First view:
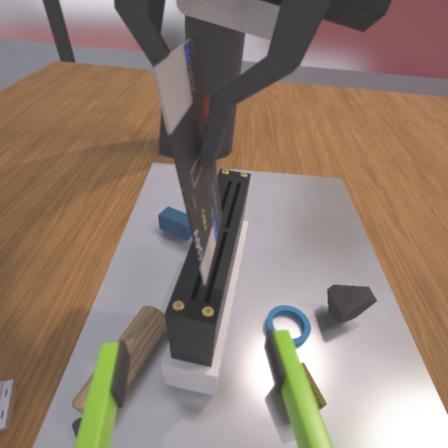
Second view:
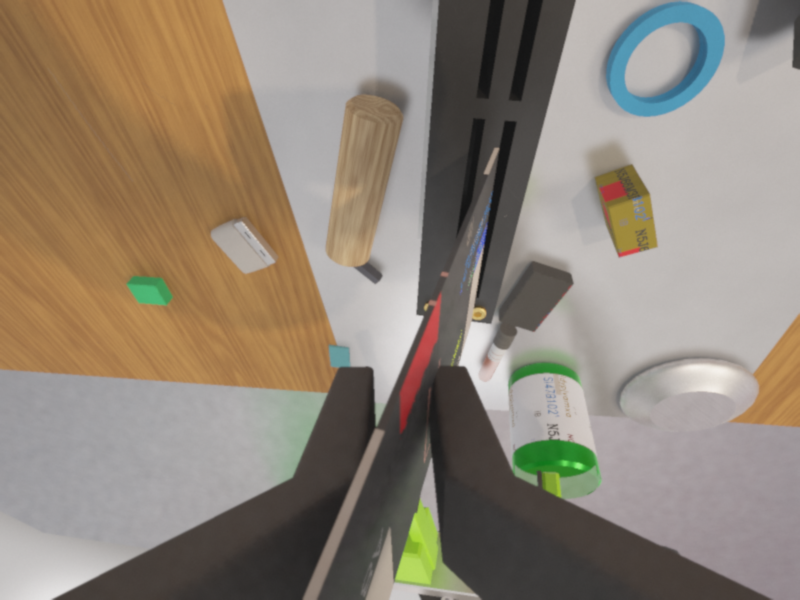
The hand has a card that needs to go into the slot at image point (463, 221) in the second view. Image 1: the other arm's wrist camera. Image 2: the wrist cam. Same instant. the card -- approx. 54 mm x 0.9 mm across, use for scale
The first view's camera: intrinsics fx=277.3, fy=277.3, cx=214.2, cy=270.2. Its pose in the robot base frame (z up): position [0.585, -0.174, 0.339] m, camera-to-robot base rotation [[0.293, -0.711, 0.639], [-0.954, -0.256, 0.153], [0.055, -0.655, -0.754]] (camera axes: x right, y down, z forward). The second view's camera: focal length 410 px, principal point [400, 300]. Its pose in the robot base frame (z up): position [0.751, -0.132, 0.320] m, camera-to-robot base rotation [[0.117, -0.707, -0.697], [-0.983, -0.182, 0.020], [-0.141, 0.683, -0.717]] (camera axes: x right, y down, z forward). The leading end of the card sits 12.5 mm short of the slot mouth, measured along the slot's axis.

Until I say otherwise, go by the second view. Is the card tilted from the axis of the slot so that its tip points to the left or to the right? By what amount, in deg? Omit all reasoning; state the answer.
right, 11°
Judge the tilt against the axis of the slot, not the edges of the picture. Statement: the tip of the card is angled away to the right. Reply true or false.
true
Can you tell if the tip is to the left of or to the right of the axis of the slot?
right
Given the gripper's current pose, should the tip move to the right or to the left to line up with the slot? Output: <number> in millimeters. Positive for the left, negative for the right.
+4.8
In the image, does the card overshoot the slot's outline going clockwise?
No.
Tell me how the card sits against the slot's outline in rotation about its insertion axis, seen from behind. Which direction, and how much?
Counterclockwise, 2 degrees
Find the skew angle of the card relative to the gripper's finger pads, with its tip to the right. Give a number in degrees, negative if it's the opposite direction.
+19
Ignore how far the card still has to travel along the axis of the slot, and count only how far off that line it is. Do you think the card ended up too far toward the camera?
No
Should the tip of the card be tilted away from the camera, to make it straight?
No
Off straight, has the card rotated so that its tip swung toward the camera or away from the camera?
Away from the camera
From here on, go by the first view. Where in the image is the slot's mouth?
[205, 260]
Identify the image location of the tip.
[214, 247]
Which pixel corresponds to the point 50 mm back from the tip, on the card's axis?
[198, 156]
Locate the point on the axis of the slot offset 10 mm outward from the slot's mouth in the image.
[205, 248]
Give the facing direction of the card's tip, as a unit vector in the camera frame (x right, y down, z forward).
[0.13, 0.69, 0.72]
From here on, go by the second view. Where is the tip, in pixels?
[480, 251]
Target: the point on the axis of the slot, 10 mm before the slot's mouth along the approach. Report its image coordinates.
[462, 242]
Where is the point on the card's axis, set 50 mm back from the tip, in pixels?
[426, 415]
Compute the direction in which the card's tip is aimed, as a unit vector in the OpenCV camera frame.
[0.32, -0.64, 0.70]
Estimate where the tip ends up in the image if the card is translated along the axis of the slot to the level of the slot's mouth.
[480, 224]
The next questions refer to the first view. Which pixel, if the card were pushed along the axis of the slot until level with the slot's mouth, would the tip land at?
[213, 263]
